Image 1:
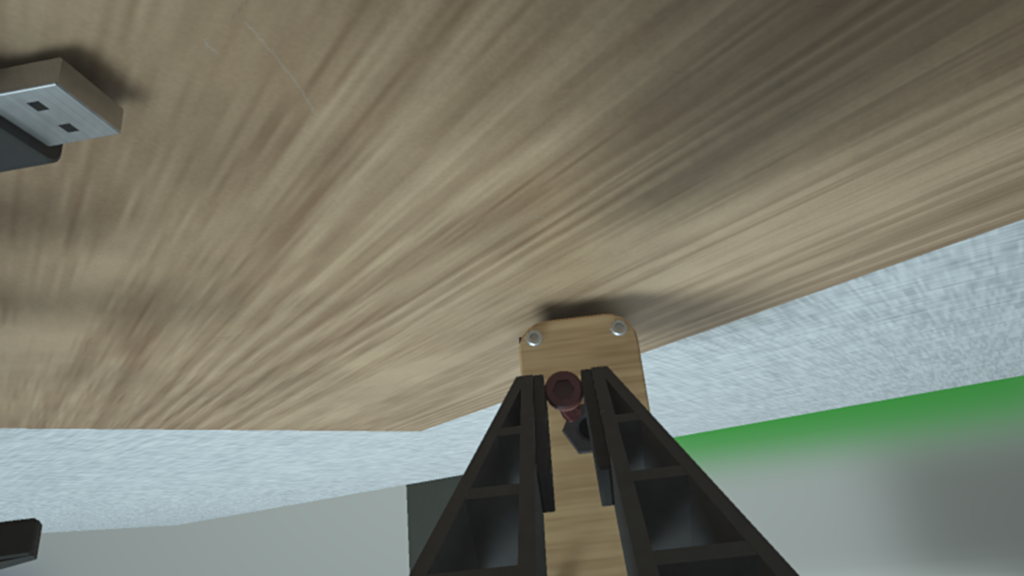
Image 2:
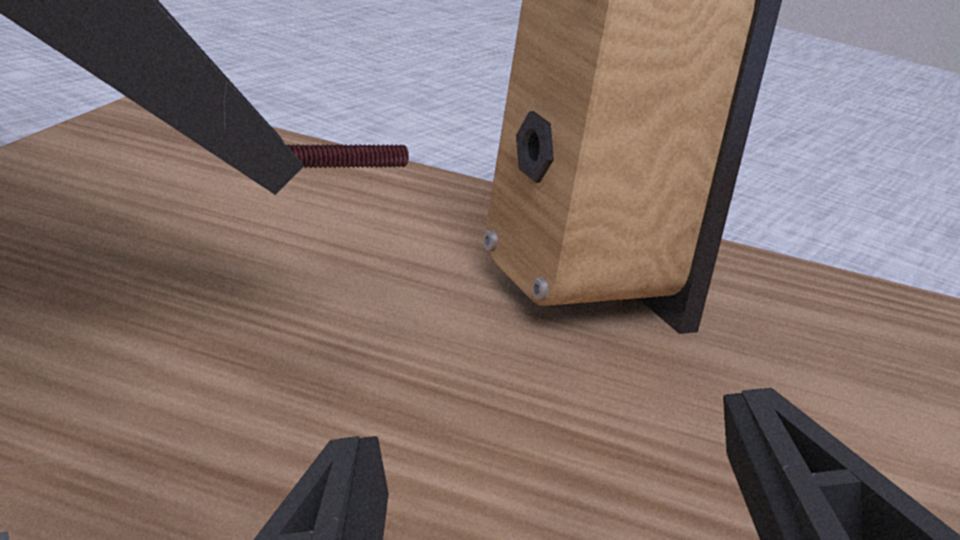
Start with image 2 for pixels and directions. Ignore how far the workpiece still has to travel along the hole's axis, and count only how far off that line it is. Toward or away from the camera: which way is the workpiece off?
Toward the camera
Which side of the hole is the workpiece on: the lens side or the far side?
the lens side
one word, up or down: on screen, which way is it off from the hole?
down
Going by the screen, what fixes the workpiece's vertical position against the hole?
Bring it higher
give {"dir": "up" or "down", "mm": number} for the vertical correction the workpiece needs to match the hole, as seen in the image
{"dir": "up", "mm": 1.5}
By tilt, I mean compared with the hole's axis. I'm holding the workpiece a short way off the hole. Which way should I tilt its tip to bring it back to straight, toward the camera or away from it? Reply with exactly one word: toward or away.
toward
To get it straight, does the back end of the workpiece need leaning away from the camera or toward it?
Away from the camera
